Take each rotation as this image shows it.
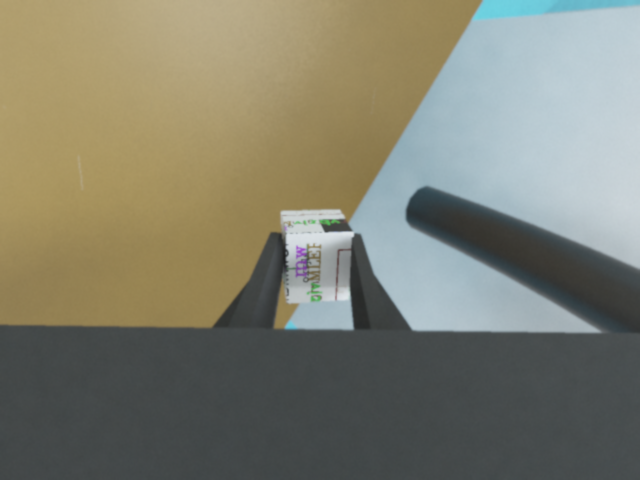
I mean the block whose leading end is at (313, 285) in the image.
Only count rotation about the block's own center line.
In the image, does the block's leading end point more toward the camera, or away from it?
away
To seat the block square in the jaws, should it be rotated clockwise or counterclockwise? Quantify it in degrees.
10° clockwise
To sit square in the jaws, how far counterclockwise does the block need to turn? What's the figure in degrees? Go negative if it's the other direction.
-10
